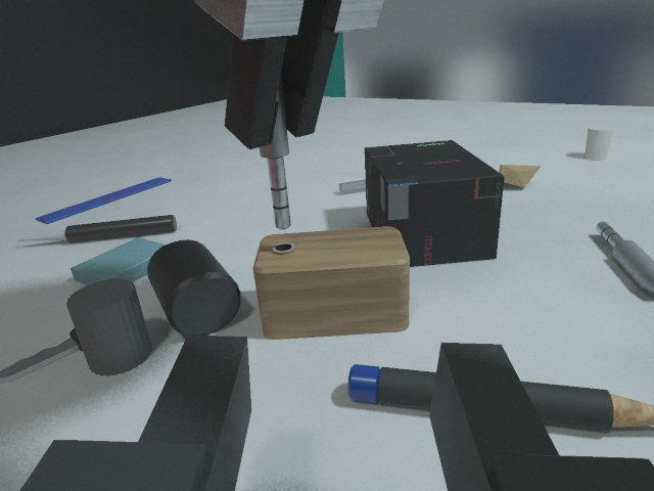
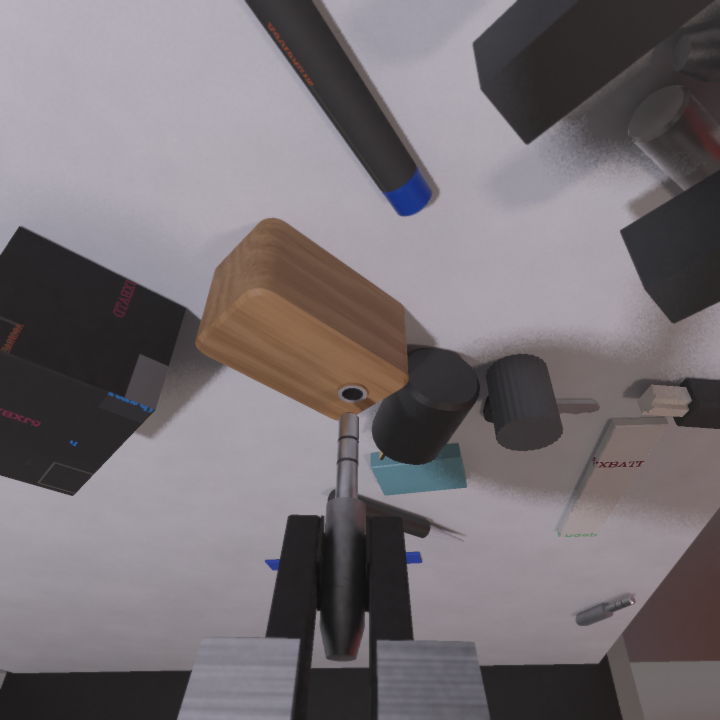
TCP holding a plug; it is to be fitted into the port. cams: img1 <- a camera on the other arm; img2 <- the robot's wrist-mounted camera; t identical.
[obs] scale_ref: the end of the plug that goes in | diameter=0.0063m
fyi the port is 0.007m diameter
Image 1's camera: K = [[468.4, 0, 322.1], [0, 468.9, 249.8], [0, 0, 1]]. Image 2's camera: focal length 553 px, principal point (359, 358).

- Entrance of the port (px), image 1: (283, 247)
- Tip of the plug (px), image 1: (283, 227)
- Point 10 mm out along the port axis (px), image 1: (281, 224)
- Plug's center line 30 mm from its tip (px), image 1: (274, 154)
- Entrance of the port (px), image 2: (352, 394)
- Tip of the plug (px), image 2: (349, 416)
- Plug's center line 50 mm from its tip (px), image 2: (343, 579)
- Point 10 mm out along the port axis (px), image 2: (351, 420)
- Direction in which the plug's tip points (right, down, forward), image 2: [0.02, -0.77, 0.64]
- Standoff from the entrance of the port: 8.6 mm
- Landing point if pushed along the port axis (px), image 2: (349, 393)
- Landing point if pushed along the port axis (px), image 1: (285, 246)
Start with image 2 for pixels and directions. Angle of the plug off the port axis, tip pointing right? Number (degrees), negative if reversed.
0
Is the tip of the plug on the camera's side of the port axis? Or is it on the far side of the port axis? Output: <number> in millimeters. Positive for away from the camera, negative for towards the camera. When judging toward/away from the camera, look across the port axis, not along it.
-0.2
